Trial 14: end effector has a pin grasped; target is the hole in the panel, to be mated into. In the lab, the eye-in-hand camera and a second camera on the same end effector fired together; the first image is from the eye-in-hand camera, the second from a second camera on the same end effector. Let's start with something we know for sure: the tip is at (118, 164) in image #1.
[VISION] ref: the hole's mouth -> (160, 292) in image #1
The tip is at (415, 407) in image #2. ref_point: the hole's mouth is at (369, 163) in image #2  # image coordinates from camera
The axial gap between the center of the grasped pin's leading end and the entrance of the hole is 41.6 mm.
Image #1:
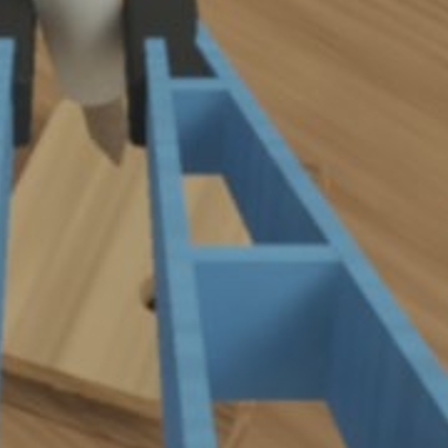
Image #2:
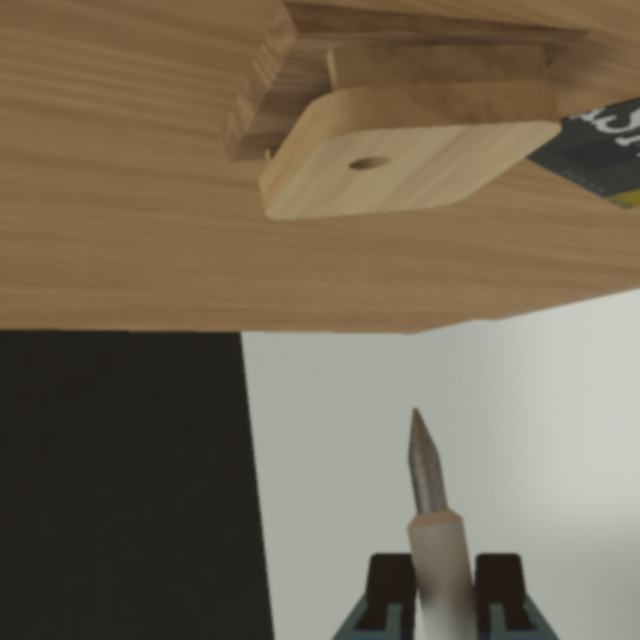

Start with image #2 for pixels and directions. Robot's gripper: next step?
Shift the pin 0.7 mm left and 3.9 mm to the far side. Then slide it straight in.

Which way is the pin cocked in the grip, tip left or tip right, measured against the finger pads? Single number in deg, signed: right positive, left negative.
-10
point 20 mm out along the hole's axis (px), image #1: (144, 225)
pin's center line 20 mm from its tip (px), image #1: (95, 73)
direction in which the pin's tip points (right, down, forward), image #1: [0.17, 0.67, 0.72]
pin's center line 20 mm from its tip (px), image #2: (434, 521)
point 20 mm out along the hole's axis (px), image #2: (389, 283)
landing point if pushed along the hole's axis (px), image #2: (372, 156)
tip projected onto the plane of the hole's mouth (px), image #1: (156, 315)

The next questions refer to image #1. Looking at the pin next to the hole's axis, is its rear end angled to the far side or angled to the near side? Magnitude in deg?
0°
